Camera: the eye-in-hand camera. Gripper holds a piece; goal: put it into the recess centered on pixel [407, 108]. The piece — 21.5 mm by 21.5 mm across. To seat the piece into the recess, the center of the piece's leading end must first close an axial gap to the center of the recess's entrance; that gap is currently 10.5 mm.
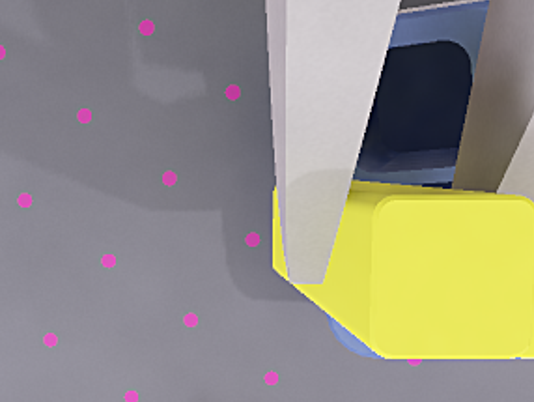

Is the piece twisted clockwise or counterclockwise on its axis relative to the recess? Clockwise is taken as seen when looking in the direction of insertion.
Clockwise
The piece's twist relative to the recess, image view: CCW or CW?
CW
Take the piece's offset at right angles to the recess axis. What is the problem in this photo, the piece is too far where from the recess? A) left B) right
A
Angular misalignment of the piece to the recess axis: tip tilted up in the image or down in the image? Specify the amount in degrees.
Down, 8°
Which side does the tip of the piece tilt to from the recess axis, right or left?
Left
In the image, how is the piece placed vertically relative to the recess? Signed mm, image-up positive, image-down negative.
-27 mm
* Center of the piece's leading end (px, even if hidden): (319, 227)
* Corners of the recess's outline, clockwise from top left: (340, 54), (469, 36), (477, 165), (351, 175)
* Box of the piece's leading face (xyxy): [274, 183, 364, 271]
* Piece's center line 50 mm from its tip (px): (375, 248)
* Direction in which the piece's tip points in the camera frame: [0.00, -0.11, 0.99]
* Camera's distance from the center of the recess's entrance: 21.4 cm
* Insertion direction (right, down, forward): [0.41, -0.23, 0.88]
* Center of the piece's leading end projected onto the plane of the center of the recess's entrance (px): (329, 219)
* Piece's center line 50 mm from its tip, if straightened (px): (253, 281)
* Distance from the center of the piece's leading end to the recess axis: 31 mm
